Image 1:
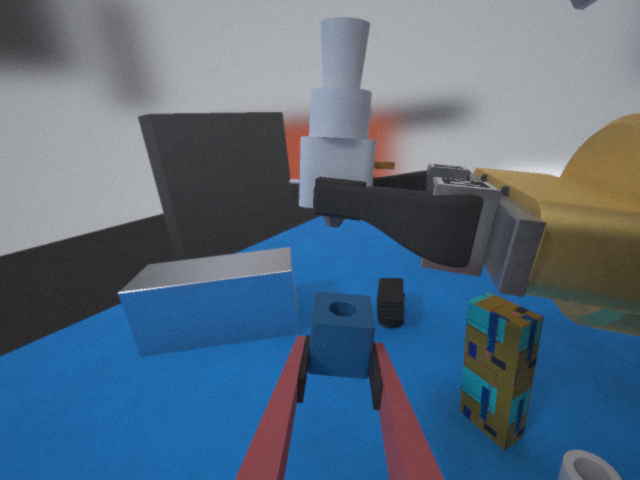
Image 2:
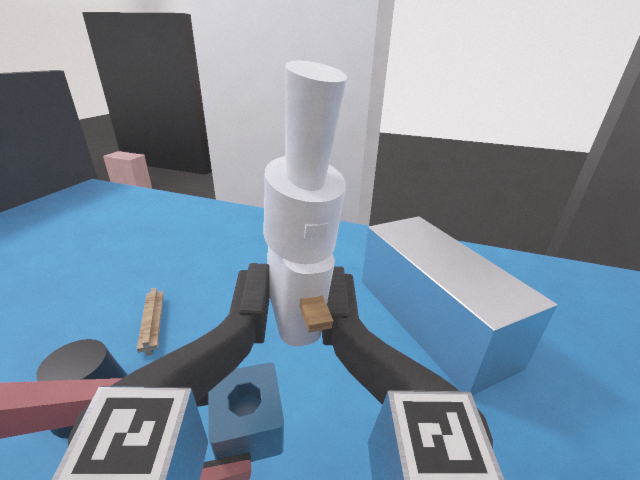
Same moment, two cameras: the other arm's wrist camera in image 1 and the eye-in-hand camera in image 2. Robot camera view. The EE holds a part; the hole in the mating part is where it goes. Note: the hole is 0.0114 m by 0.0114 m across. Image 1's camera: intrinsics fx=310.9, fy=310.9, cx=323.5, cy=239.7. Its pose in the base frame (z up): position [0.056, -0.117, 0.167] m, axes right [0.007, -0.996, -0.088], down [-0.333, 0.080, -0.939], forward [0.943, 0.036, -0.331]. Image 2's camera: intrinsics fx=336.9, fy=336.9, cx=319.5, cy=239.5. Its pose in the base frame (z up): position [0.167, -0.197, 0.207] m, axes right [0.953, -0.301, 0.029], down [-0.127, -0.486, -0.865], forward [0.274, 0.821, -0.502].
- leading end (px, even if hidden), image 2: (290, 323)
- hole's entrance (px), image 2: (244, 398)
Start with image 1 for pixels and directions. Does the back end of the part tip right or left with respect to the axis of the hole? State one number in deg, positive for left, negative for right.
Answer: +1
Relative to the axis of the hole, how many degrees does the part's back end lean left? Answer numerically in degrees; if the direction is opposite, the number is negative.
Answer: +1
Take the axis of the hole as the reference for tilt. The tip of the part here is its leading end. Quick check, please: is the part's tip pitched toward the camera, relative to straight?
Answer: Yes
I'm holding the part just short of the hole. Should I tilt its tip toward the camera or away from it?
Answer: Away from the camera.
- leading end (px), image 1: (333, 225)
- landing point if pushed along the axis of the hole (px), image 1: (328, 287)
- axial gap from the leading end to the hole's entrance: 29.9 mm
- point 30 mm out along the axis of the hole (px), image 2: (238, 350)
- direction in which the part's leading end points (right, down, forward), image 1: [-0.05, 0.96, 0.29]
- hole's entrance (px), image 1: (343, 308)
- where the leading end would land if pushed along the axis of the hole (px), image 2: (289, 372)
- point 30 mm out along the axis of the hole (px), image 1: (350, 239)
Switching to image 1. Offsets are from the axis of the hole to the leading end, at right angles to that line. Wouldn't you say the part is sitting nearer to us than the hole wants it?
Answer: No
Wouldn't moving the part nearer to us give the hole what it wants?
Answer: Yes
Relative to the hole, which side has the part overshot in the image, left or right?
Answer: Left
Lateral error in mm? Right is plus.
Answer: -7.2 mm
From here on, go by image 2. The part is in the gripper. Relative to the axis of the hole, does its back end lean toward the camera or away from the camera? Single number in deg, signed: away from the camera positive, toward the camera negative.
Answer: +1
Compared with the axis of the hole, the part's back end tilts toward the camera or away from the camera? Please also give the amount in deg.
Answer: away, 1 deg
